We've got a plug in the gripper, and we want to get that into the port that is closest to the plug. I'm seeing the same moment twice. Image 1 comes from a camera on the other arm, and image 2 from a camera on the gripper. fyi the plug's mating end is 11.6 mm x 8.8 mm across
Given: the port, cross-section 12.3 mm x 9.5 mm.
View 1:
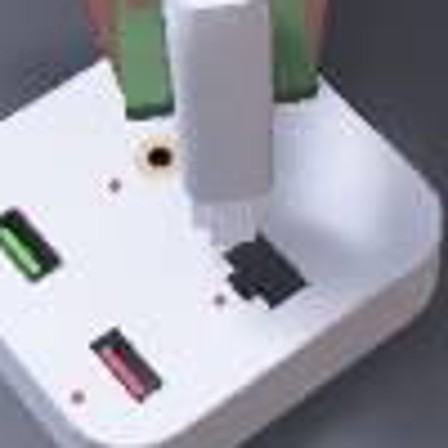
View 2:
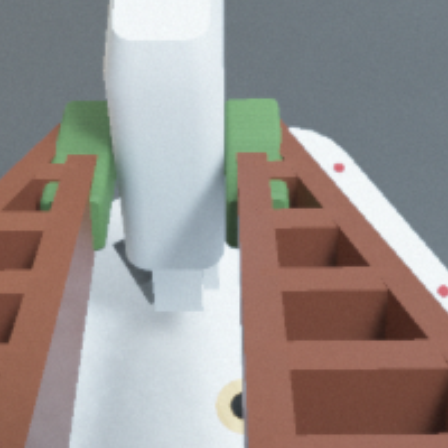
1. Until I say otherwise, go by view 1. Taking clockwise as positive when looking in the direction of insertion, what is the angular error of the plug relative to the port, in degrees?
31°
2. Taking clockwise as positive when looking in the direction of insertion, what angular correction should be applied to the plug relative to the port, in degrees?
-31°
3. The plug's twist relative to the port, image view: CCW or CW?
CW
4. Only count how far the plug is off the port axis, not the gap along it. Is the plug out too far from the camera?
Yes
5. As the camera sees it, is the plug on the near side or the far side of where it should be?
the far side
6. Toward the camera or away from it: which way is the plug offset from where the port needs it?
Away
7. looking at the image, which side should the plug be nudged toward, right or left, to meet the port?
right
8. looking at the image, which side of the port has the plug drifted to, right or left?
left
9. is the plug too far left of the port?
yes
